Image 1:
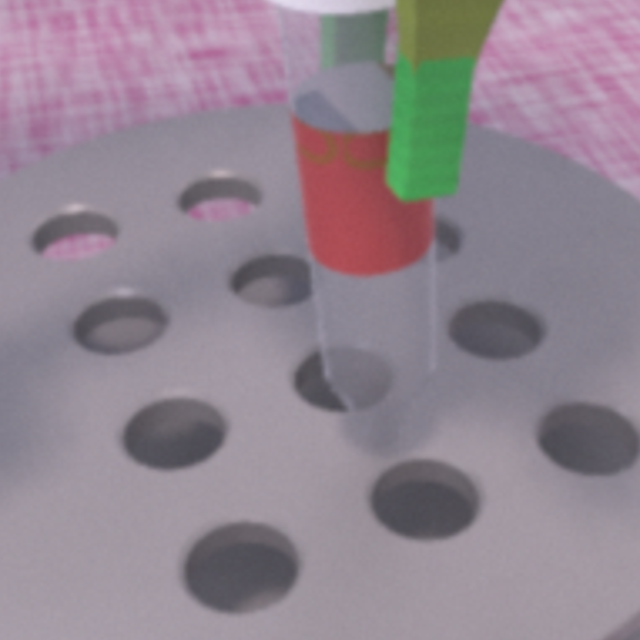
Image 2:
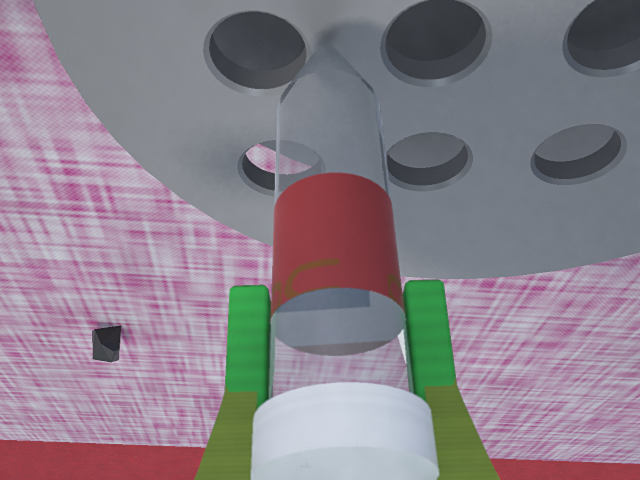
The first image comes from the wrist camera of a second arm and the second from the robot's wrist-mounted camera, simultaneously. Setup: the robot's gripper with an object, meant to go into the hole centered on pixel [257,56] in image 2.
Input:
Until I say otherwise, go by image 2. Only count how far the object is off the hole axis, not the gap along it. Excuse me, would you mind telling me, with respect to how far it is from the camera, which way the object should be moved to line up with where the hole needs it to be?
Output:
Farther from the camera
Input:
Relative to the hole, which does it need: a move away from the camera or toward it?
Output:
away
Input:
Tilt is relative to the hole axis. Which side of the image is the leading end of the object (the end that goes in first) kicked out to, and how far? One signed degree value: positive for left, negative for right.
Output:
2°
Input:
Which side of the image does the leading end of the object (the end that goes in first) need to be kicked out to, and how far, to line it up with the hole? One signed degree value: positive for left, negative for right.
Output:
-2°
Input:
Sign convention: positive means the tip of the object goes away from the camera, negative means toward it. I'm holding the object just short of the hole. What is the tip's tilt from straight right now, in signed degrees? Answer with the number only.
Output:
4
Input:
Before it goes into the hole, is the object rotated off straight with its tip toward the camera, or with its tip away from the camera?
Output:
It's rotated with its tip away from the camera.
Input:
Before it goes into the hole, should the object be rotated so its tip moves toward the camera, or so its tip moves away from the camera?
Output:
It should be rotated so its tip moves toward the camera.
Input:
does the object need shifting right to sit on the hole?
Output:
no
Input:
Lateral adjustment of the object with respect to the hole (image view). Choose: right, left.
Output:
Left
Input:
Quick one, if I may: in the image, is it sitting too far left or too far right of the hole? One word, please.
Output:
right
